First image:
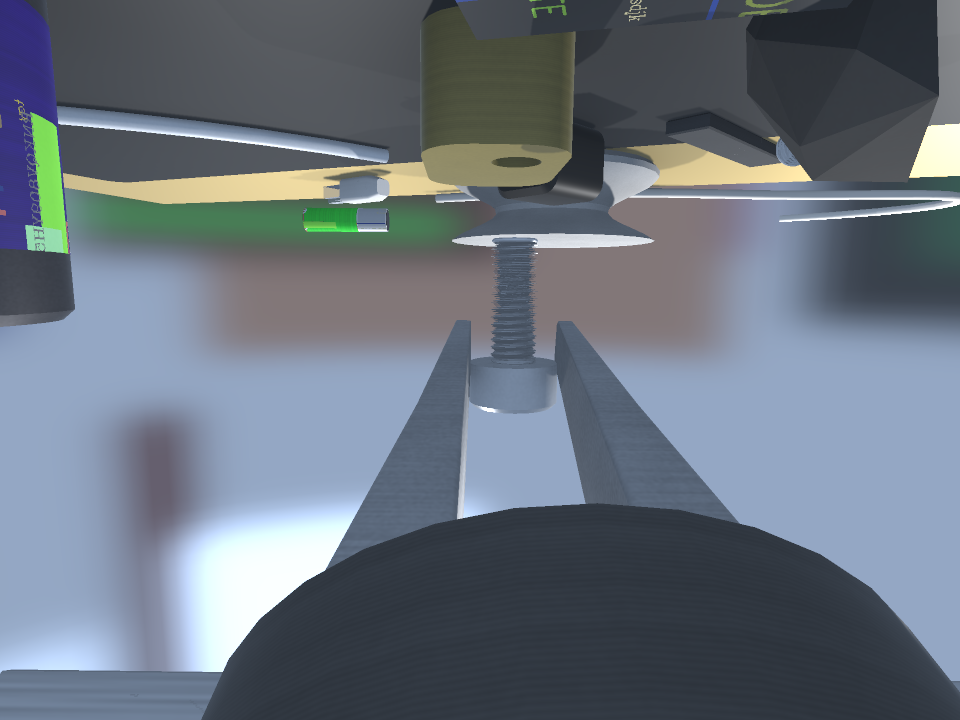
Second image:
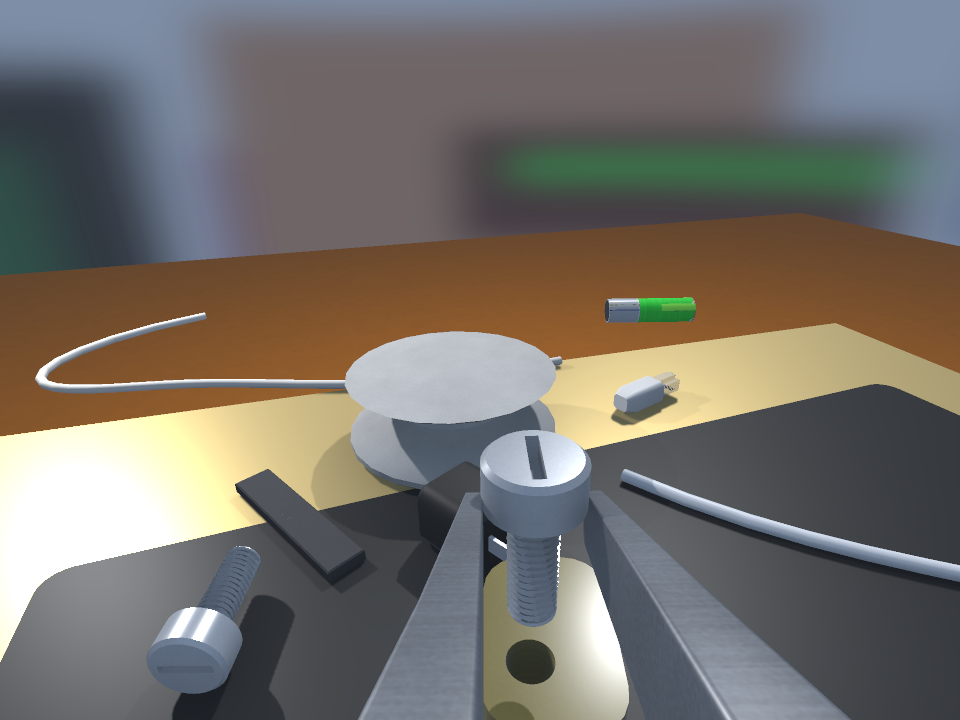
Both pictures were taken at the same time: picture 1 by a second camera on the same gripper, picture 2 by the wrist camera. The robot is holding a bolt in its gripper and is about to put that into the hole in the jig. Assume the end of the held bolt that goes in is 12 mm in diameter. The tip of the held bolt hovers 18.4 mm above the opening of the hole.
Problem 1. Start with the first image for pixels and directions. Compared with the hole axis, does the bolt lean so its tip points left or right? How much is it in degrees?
0.1° left
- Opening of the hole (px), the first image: (516, 162)
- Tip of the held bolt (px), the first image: (515, 238)
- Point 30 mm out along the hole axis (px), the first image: (514, 285)
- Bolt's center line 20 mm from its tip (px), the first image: (513, 318)
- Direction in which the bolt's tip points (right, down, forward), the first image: [0.01, -0.99, -0.14]
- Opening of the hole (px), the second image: (530, 661)
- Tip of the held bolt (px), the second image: (531, 607)
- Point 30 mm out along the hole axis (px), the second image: (532, 570)
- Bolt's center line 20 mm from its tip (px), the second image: (533, 541)
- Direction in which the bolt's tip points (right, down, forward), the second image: [0.02, 0.91, 0.41]
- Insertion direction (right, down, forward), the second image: [0.02, 0.91, 0.41]
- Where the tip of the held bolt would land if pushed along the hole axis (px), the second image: (530, 660)
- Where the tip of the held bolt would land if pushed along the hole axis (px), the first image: (516, 162)
